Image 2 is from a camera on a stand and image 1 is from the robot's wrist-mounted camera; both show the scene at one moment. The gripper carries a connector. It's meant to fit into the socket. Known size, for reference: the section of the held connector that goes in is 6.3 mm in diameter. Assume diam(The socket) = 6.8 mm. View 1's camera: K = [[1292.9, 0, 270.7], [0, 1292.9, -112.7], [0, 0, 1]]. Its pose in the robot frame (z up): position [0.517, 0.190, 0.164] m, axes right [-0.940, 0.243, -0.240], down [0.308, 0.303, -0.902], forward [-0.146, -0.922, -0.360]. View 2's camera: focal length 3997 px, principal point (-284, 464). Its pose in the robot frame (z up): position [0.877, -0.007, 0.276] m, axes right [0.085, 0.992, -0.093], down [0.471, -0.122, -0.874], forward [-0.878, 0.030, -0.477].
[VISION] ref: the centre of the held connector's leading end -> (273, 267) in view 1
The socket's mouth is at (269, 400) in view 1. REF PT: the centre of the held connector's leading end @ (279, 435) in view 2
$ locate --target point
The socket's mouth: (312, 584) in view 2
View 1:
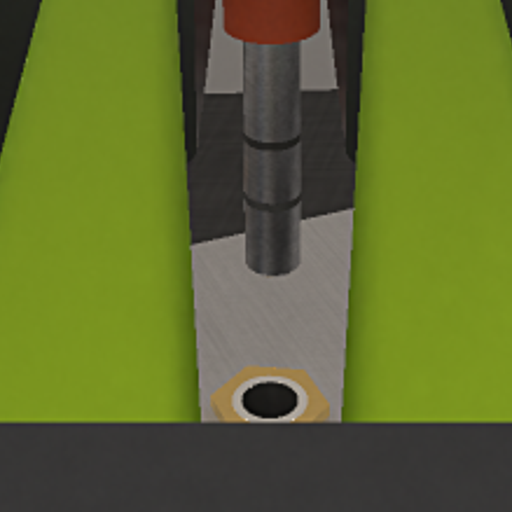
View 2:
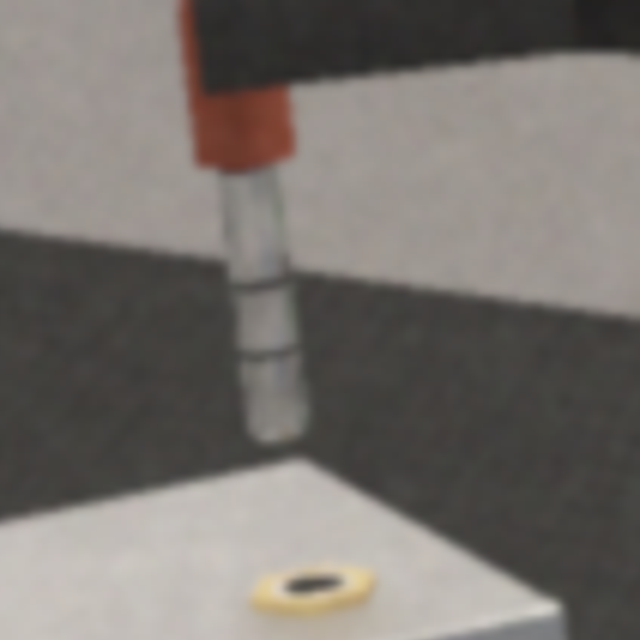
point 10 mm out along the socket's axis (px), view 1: (269, 326)
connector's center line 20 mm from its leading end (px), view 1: (272, 109)
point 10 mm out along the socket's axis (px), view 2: (301, 495)
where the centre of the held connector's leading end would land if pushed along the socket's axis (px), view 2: (298, 585)
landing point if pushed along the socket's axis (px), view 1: (273, 391)

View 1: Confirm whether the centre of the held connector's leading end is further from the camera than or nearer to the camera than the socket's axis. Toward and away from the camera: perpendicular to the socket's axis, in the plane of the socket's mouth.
further

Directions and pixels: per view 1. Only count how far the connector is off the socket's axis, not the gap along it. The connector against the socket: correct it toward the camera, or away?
toward the camera

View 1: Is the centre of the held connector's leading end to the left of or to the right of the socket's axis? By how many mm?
right, 0.4 mm

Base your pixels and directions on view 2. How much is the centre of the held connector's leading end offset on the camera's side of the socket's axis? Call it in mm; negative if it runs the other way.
-0.5

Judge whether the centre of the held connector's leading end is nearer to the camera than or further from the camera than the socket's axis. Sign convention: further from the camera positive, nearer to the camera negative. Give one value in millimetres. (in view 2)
+0.5
